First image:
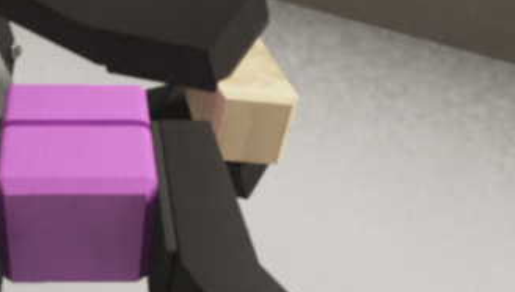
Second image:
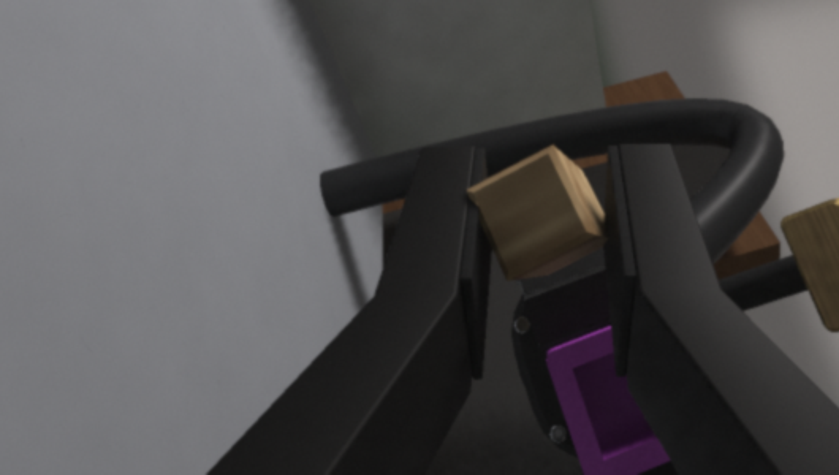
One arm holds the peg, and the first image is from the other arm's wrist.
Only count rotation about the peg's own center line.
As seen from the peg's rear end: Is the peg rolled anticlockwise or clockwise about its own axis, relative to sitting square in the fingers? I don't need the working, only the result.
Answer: Anticlockwise
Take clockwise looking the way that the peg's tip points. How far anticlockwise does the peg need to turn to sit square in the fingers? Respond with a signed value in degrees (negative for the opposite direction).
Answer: -25.2
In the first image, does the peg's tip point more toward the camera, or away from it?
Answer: Toward
